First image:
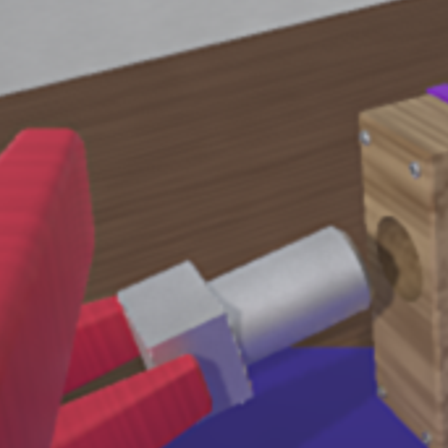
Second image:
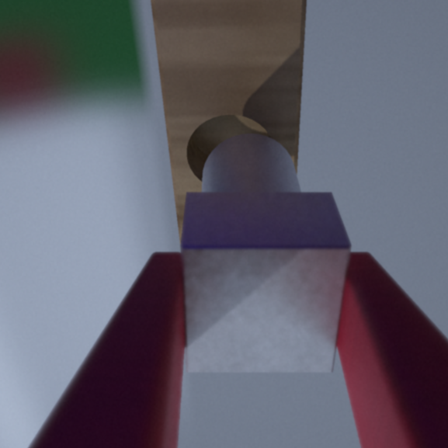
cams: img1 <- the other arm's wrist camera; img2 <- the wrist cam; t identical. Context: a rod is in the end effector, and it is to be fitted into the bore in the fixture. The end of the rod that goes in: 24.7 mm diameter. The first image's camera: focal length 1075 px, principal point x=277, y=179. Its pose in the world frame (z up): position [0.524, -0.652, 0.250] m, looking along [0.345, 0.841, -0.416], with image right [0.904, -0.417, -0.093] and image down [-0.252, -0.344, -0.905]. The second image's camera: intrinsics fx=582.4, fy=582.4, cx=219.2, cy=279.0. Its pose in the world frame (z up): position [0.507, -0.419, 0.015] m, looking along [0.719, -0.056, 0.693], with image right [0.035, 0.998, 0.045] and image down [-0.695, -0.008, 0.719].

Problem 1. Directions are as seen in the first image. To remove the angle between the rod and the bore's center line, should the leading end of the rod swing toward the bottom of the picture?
yes
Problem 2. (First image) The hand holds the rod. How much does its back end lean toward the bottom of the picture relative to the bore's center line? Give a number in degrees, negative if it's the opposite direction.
7
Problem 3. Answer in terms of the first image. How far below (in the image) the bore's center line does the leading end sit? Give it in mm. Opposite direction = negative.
-2.3
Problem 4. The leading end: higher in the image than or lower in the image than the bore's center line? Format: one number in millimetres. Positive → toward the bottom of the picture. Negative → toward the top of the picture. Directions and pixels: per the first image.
-2.3
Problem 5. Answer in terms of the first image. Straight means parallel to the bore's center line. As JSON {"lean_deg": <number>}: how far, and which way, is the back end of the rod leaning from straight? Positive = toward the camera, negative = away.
{"lean_deg": -8}
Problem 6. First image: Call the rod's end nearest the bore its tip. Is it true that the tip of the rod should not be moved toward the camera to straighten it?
Yes
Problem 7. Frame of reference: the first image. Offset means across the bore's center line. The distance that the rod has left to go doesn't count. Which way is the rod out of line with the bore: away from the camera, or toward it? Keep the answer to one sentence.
It is out of line away from the camera.
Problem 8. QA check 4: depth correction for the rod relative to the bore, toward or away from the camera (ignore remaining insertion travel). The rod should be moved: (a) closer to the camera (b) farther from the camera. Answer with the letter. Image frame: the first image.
a
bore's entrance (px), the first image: x=398, y=259
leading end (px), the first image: x=354, y=264
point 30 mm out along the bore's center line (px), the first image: x=300, y=290
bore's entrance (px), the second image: x=230, y=155
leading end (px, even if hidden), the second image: x=248, y=175
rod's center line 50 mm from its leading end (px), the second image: x=258, y=278
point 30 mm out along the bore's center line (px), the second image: x=227, y=220
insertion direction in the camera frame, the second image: [0.03, -0.69, 0.72]
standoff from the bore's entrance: 11.2 mm
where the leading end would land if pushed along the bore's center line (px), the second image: x=248, y=153
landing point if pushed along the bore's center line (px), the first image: x=389, y=253
